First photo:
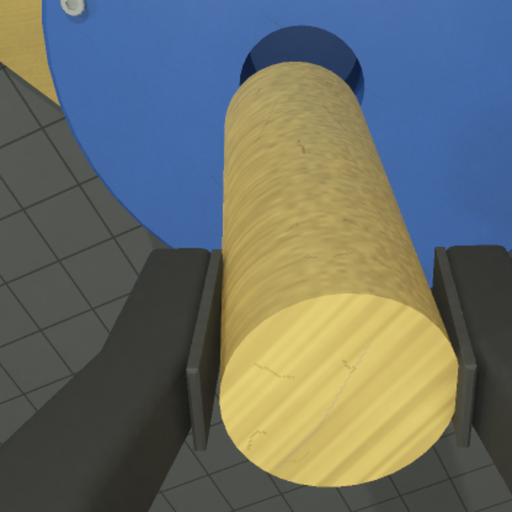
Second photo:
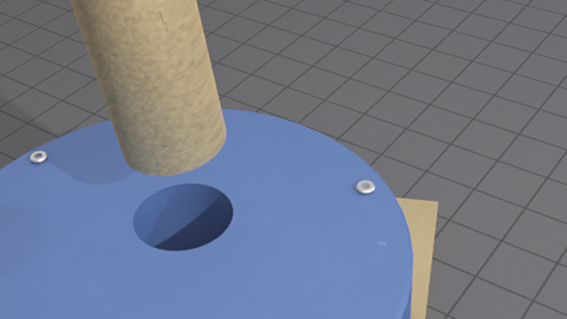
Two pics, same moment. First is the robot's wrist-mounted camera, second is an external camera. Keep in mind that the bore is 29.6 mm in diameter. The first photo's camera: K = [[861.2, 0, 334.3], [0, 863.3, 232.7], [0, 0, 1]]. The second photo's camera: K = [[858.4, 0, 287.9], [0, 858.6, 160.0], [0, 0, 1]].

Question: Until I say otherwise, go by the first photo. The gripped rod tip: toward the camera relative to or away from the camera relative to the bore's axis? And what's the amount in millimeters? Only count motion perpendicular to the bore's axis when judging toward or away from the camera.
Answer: 0.0 mm
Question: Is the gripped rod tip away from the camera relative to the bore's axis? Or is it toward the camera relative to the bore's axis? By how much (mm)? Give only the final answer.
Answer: 0.0 mm
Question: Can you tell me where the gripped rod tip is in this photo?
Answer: (294, 129)
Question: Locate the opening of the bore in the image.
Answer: (302, 87)
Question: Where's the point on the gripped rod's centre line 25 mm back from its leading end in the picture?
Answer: (303, 179)
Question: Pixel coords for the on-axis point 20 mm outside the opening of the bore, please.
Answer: (300, 117)
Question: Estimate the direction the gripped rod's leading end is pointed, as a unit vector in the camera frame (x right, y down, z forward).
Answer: [-0.11, -0.47, 0.88]
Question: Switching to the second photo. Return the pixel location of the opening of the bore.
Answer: (183, 215)
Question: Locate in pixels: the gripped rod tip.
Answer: (174, 140)
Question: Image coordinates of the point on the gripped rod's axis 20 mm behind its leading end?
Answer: (157, 81)
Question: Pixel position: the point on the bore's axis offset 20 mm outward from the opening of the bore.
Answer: (173, 162)
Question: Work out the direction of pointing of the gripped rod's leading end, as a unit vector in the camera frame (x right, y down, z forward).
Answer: [0.13, 0.75, 0.65]
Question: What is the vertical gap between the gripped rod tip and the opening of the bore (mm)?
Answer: 27.2 mm
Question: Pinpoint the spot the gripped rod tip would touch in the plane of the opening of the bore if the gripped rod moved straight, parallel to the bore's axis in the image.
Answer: (187, 214)
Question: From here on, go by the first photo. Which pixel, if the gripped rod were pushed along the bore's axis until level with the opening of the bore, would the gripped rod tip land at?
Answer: (296, 87)
